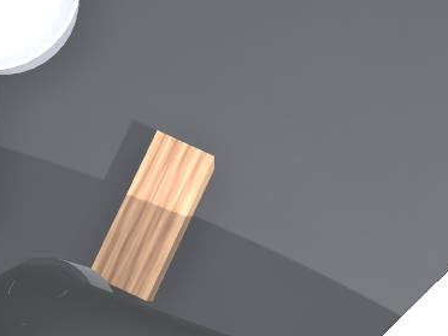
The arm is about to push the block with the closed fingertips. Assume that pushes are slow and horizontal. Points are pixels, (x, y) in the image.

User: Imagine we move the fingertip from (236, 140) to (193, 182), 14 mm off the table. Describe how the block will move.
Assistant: It slides along with almost no turn.
